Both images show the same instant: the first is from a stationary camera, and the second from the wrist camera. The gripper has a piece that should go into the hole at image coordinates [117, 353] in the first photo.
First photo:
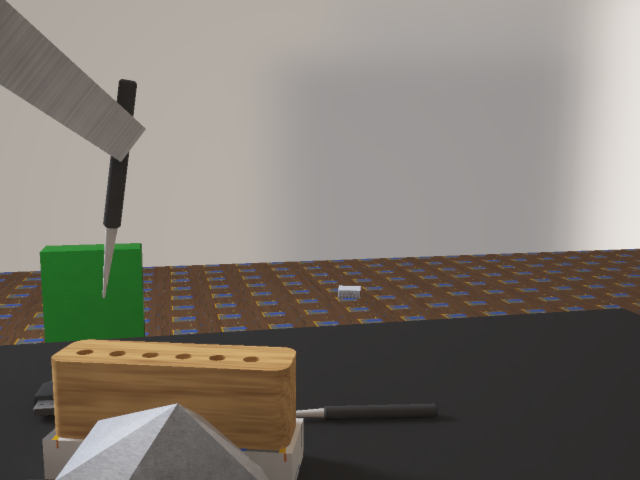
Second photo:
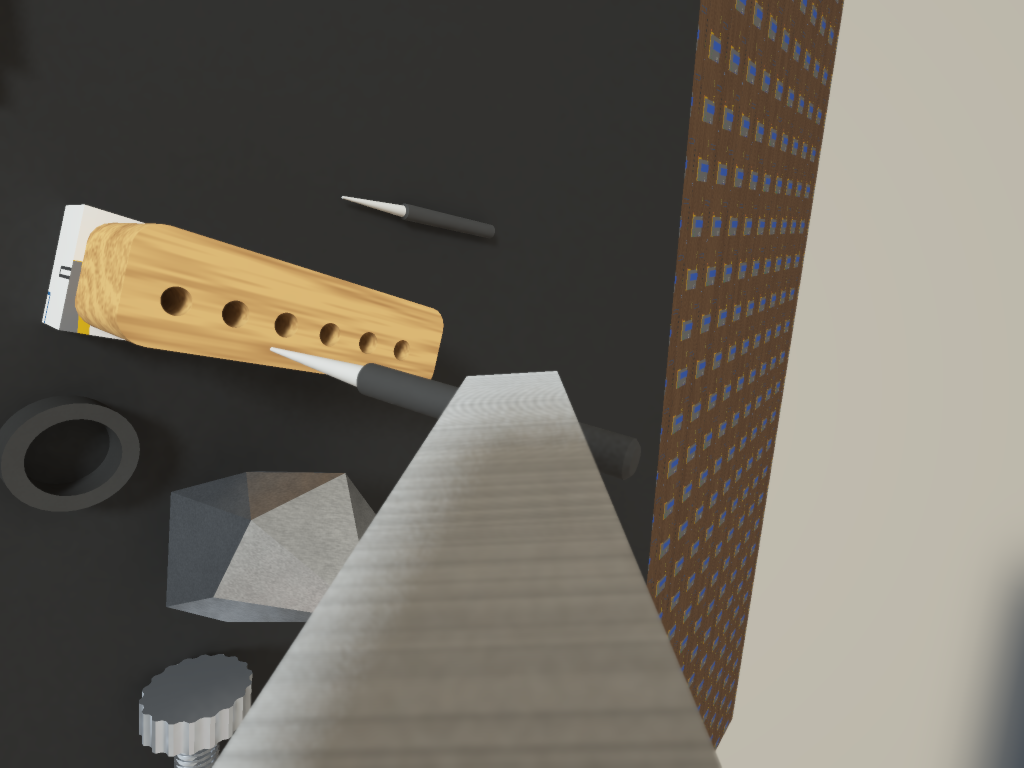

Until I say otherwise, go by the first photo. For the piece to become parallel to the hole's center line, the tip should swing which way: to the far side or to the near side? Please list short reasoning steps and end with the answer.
If it were straight, the piece would be seen about 77° from end-on
It's seen about 71° from end-on
Its back end leans 77 - 71 = 6° to the near side, so its tip points to the far side
Answer: Near side
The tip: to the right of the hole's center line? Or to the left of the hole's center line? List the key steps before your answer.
Tip at (103, 297), hole at (117, 353)
Gap along the axis ≈ 28.7 mm
Pushed straight in, it lands at (106, 357)
Its miss has a component of 11.5 px left
Scale that way ≈ 2.25 px/mm
Offset = 11.5 / 2.25 = 5.1 mm
Answer: Left
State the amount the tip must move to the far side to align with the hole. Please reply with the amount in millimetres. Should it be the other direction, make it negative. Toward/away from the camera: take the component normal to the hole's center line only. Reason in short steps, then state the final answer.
The first photo: tip at (103, 297), hole at (117, 353)
The second photo: tip at (271, 349), hole at (236, 314)
Let g be the gap along the axis, d the offset away from the first photo's camera, and s the offset to the right in the first photo
s ≈ -5.1 mm
In the first photo it looks 25.7 mm out along the axis: 0.95 g + 0.31 d = 25.7
In the second photo it looks 6.6 mm across the axis (down is positive): -0.9 d - 0.43 s = 6.6
Solving: g = 28.7 mm, d = -4.9 mm
Answer: +4.9
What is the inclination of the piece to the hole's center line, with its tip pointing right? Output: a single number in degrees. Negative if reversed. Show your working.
Tip at (103, 297)
50 mm back along its center line: (115, 190)
If it were straight, that would be at (98, 188)
The difference has a component of 17.1 px right
At about 2.37 px/mm, that's 17.1 / 2.37 = 7.2 mm
Its back end leans asin(7.2 / 50) = 8° that way, so its tip points left
Answer: -8
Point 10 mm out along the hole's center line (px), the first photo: (116, 333)
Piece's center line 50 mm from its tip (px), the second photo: (422, 395)
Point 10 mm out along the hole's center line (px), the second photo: (252, 318)
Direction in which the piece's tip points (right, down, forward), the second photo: [-0.85, -0.23, 0.47]
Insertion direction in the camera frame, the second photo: [-0.77, -0.19, 0.61]
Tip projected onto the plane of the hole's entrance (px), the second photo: (222, 334)
